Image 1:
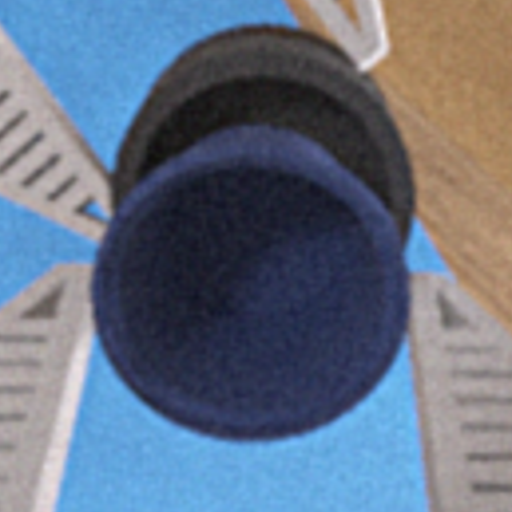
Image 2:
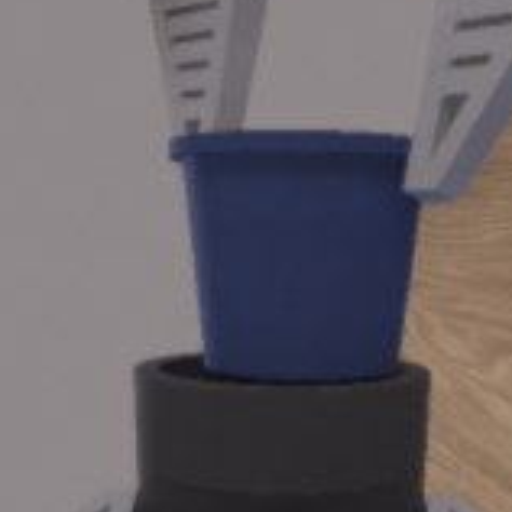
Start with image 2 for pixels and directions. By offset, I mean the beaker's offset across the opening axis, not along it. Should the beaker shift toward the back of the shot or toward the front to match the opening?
Toward the front
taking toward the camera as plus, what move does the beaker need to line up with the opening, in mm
+1.5 mm
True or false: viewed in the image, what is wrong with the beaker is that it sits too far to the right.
True
